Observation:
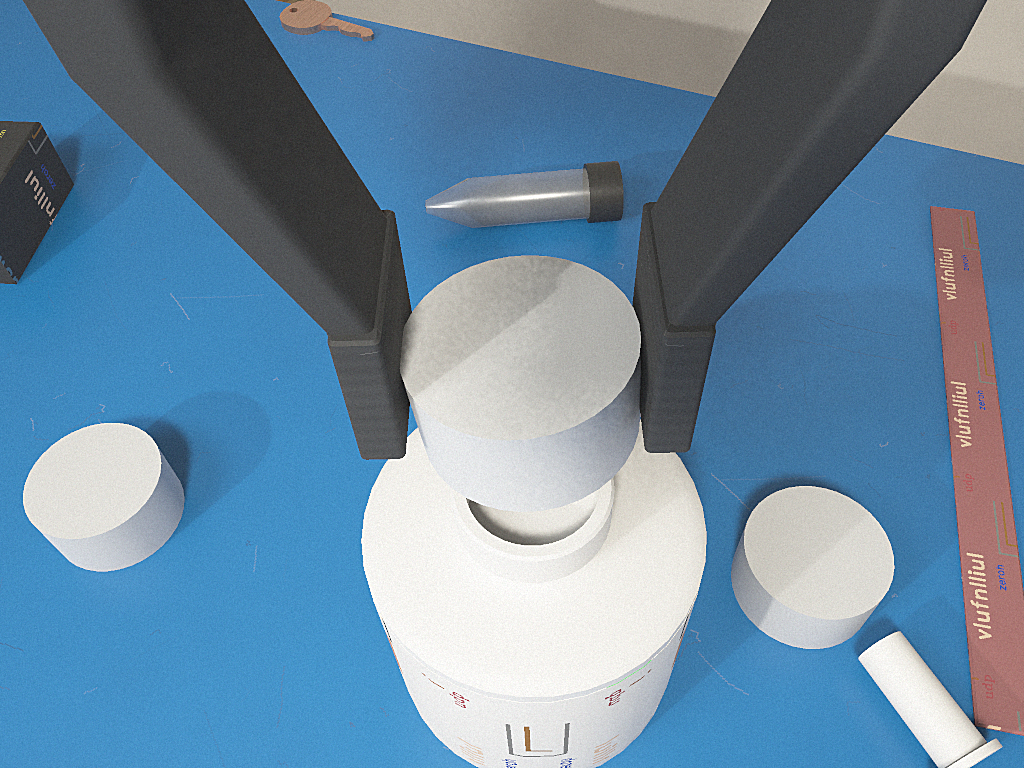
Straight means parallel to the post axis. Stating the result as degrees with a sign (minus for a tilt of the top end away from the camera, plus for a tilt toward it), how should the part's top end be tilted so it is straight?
+2°

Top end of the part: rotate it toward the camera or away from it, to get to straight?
Toward

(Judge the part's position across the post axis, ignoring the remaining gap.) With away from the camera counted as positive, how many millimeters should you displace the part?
1.0 mm

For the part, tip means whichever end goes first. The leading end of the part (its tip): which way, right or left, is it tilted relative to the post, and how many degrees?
Right, 4°

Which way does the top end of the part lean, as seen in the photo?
Left

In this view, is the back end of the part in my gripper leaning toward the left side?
Yes
